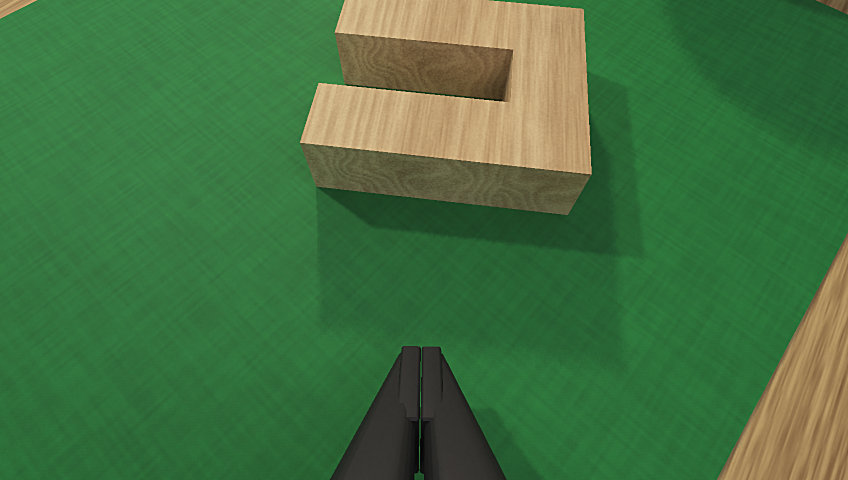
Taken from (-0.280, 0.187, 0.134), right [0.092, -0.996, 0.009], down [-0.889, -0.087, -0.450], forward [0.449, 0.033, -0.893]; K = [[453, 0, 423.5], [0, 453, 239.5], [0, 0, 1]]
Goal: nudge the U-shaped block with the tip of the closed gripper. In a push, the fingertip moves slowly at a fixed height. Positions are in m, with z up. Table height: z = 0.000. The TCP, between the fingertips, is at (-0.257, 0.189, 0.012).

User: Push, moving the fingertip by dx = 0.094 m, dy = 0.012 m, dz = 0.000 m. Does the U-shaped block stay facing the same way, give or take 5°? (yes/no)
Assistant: no
